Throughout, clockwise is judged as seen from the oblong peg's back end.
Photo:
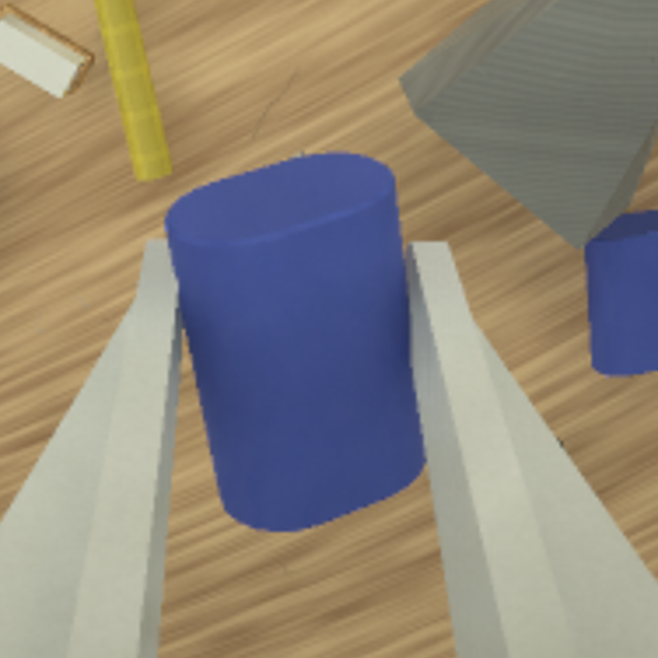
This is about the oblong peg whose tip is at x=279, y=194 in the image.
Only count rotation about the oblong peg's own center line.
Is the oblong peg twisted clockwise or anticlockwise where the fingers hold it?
Clockwise
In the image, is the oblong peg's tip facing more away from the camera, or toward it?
Toward
